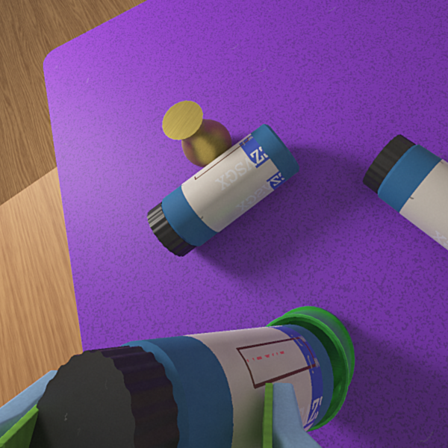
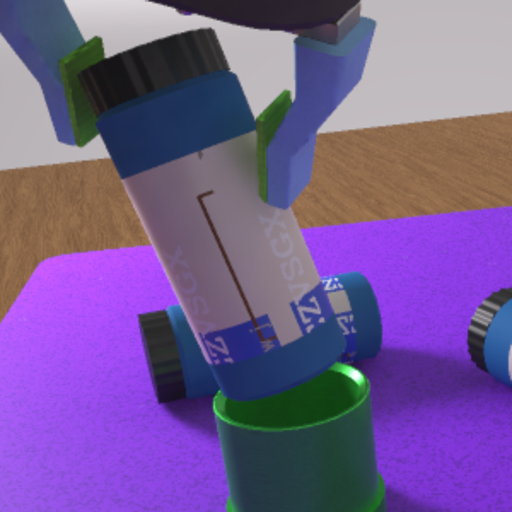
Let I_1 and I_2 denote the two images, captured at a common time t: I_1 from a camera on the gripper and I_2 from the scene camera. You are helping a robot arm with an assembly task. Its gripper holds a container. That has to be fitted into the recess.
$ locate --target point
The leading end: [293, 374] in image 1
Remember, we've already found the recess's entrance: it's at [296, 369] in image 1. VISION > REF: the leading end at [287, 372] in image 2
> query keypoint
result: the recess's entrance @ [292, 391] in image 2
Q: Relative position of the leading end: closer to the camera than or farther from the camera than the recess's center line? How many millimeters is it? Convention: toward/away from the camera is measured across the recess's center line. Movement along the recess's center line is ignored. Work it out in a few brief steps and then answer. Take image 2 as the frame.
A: Image 2: leading end at [287, 372], recess at [292, 391]
Image 1: leading end at [293, 374], recess at [296, 369]
Let g be the gap along the axis, d the offset away from image 2's camera, and s the offset to the right in image 2
s ≈ -0.7 mm
In image 2 it looks 6.7 mm out along the axis: 0.9 g + 0.43 d = 6.7
In image 1 it looks -0.2 mm across the axis (right is positive): -0.92 d + 0.4 s = -0.2
Solving: g = 7.5 mm, d = -0.1 mm
Answer: 0.1 mm closer

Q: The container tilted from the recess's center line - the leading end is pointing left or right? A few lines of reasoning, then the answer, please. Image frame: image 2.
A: Leading end at [287, 372]
50 mm back along its center line: [225, 231]
If it were straight, that would be at [267, 226]
The difference has a component of 42.5 px left
At about 3.27 px/mm, that's 42.5 / 3.27 = 13.0 mm
Its rear end leans asin(13.0 / 50) = 15° that way, so its leading end points right
Answer: right

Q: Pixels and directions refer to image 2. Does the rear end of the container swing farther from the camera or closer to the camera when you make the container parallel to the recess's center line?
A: closer

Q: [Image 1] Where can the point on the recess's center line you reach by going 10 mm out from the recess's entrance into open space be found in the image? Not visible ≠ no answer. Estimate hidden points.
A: [293, 374]

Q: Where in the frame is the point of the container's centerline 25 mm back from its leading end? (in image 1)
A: [265, 384]

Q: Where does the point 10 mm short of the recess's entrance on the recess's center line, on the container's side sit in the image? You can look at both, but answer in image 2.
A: [288, 364]

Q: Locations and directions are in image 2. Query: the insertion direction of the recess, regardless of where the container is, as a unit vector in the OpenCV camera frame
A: [0.05, 0.91, 0.42]

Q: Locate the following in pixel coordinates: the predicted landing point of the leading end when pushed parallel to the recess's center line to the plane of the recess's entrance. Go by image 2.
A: [290, 391]

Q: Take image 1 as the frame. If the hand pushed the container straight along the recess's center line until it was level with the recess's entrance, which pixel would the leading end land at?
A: [295, 370]

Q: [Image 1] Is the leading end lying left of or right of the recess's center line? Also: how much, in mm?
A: 0.6 mm left
